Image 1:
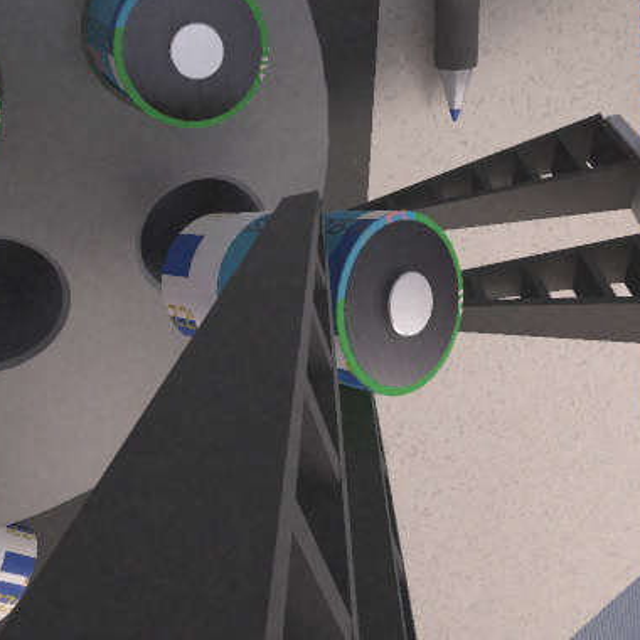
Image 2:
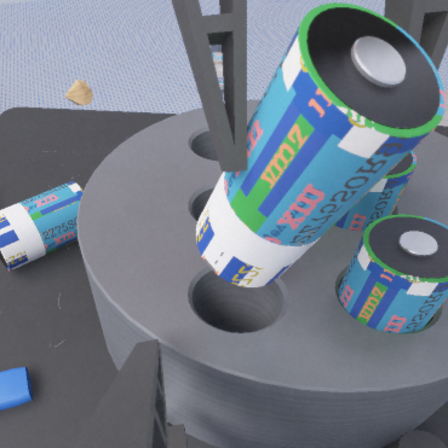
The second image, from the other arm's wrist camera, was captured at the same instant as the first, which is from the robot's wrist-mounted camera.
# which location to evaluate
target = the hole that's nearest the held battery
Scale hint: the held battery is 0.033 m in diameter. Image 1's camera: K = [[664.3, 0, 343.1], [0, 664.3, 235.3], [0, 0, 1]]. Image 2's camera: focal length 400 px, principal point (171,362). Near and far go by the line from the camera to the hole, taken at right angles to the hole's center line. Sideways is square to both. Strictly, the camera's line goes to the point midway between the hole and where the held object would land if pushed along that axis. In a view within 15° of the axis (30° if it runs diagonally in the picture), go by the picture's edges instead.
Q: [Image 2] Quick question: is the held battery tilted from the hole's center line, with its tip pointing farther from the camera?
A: yes

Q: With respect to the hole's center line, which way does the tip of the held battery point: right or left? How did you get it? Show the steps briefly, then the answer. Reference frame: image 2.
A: Tip at (242,243)
50 mm back along its center line: (339,114)
If it were straight, that would be at (268,67)
The difference has a component of 75.9 px right
At about 4.6 px/mm, that's 75.9 / 4.6 = 16.5 mm
Its back end leans asin(16.5 / 50) = 19° that way, so its tip points left
Final answer: left
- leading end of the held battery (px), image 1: (222,279)
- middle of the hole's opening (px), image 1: (205,240)
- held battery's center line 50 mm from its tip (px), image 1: (363,297)
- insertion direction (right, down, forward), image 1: [-0.49, -0.38, 0.78]
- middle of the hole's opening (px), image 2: (237,294)
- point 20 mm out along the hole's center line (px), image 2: (244,252)
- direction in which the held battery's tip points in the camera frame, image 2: [-0.25, 0.28, 0.93]
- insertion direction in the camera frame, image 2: [0.03, 0.56, 0.83]
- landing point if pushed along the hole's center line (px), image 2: (235,288)
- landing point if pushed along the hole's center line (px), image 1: (195,245)

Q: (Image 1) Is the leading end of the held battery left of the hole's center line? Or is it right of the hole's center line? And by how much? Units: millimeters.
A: left, 2.9 mm

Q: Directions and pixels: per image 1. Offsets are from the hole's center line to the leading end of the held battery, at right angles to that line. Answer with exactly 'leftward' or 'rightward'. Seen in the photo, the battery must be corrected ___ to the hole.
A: rightward
